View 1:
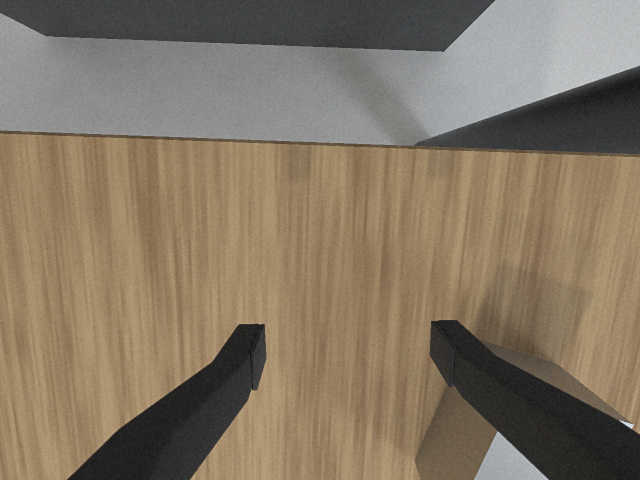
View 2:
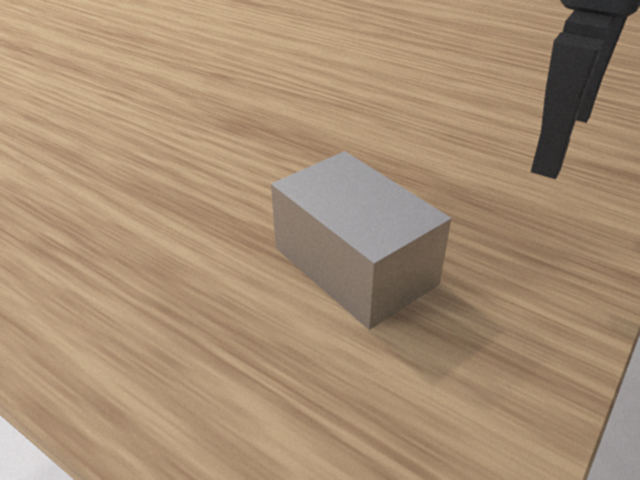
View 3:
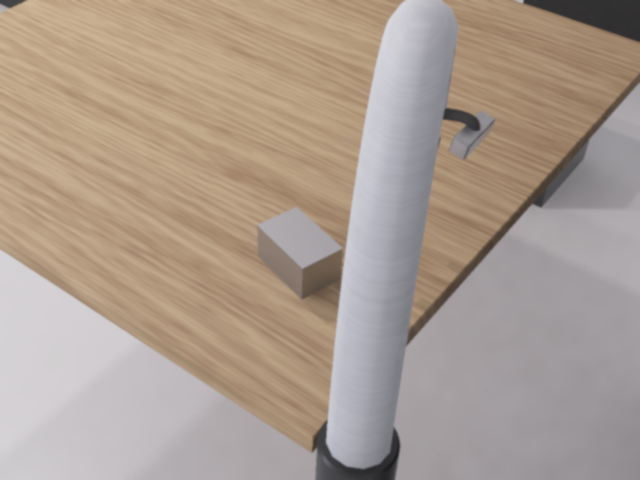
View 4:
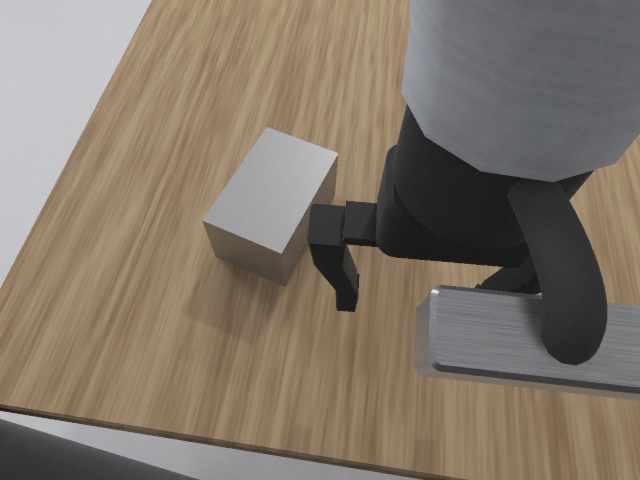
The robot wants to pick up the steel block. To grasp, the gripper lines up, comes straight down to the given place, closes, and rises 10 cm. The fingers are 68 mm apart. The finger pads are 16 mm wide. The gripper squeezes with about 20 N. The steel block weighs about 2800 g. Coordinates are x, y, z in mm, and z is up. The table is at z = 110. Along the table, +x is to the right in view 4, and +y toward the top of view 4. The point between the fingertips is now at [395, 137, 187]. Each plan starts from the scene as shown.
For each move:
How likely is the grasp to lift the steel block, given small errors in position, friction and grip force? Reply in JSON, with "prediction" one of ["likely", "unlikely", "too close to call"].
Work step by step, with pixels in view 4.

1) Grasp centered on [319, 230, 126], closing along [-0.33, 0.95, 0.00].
Open fingertips: [281, 193] and [307, 261]
Their height above the table: 16 mm
Way in: a finger hits the steel block at [269, 164].
Answer: {"prediction": "unlikely"}

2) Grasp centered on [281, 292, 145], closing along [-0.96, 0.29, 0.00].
Open fingertips: [213, 141] and [288, 161]
Their height above the table: 35 mm
Way in: a finger hits the steel block at [292, 138].
Answer: {"prediction": "unlikely"}
